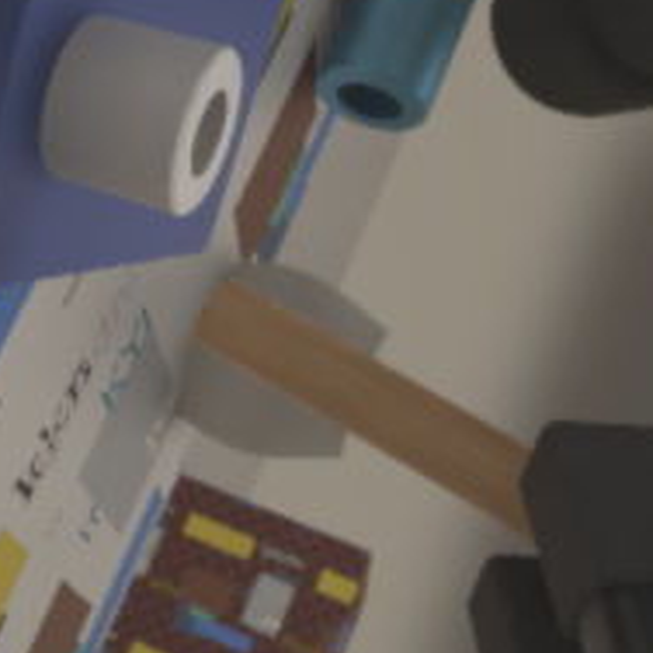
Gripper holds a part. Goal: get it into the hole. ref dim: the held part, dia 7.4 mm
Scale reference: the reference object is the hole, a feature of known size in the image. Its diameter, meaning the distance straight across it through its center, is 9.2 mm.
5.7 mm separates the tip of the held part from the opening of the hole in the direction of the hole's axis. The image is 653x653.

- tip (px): [209, 307]
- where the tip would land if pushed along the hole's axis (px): [157, 289]
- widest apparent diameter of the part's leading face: 66 px
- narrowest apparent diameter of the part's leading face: 10 px
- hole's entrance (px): [209, 134]
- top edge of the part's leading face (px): [225, 278]
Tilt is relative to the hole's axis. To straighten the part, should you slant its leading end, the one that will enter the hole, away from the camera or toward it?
away
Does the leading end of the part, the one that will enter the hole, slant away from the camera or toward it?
toward
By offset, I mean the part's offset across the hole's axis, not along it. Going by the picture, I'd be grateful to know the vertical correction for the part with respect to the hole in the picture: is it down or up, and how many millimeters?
Up, 16 mm
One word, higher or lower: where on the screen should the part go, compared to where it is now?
higher
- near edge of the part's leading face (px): [202, 307]
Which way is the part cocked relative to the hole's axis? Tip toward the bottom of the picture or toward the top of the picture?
up
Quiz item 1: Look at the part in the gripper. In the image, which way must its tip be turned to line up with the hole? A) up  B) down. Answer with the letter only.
B
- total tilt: 12 degrees
